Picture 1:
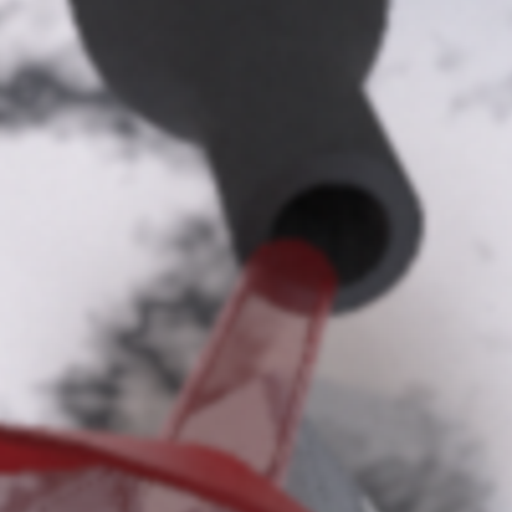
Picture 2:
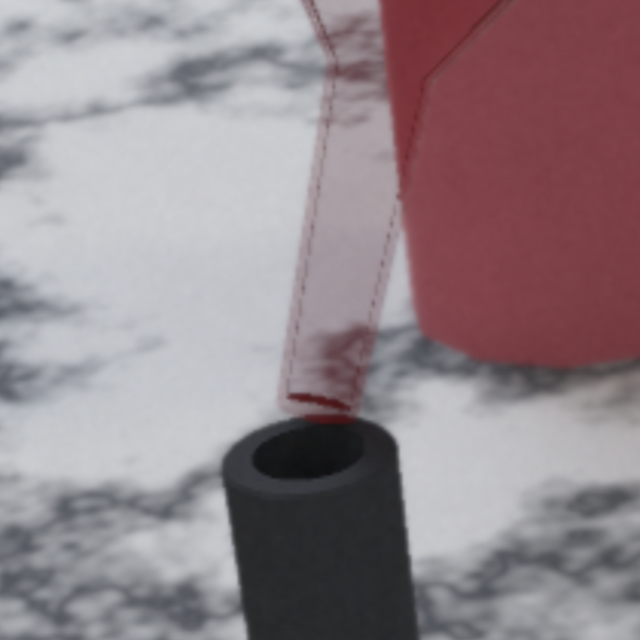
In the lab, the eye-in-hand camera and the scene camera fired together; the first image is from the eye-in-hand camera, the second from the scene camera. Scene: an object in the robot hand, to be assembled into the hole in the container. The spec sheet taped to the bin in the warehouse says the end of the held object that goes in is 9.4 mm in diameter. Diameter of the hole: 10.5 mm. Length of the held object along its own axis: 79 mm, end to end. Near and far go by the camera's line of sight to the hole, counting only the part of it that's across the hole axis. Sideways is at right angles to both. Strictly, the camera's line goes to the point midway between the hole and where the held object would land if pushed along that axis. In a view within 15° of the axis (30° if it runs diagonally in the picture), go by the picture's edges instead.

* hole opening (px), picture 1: (330, 237)
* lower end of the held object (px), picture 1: (290, 281)
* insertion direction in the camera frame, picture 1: [0.00, -0.56, 0.83]
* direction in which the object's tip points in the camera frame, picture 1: [0.35, -0.51, 0.78]
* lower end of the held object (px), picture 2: (316, 411)
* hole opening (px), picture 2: (308, 452)
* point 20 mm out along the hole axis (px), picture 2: (280, 245)
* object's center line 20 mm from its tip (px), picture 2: (357, 194)
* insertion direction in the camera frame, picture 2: [0.14, 0.84, 0.53]
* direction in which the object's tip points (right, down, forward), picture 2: [-0.17, 0.92, 0.37]
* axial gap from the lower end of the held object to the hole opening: 2 mm
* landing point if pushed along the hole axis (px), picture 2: (318, 429)
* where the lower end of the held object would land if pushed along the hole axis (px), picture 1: (286, 270)
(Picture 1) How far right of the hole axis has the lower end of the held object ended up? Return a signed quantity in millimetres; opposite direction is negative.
-4
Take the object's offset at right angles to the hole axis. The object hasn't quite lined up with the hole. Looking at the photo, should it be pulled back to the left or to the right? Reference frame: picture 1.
It should be pulled back to the right.
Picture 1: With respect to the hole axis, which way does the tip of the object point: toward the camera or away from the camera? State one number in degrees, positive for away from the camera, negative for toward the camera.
9
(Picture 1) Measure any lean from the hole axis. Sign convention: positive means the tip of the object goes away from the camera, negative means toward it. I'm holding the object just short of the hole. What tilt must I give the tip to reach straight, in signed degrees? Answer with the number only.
-9
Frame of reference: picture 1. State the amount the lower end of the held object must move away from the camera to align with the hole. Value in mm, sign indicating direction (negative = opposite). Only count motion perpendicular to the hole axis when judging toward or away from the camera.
-2
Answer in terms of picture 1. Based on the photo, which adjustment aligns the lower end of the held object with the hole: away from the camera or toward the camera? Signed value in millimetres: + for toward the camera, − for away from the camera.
2
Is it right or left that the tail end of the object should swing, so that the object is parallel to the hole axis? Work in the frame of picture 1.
right
